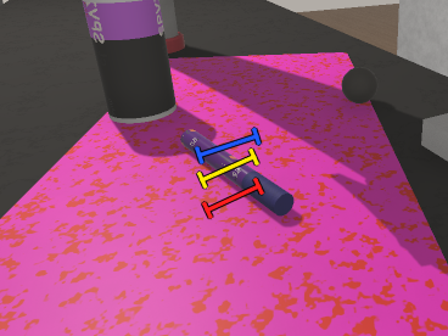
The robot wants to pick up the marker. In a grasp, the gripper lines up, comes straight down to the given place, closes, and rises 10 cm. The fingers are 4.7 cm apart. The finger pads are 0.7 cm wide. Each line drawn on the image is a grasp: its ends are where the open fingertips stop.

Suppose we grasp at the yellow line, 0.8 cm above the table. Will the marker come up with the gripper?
Yes.
